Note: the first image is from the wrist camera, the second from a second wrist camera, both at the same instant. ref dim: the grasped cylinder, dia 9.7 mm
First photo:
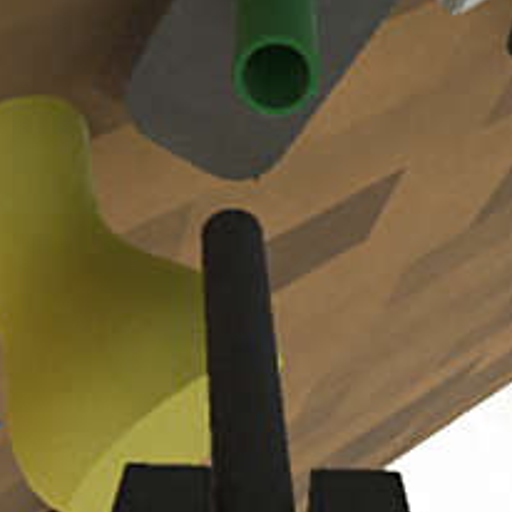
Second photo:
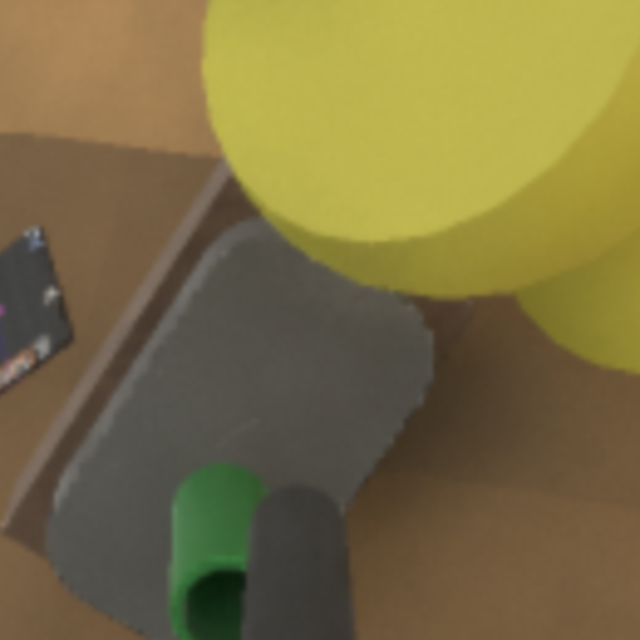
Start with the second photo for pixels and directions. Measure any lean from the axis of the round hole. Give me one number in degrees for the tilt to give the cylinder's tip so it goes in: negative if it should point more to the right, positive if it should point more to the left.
+4°

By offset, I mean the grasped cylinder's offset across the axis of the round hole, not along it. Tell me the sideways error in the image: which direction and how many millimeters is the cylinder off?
Right, 8.4 mm

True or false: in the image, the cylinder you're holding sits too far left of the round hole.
False

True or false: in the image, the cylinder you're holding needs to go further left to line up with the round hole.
True

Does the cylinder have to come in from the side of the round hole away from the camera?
No
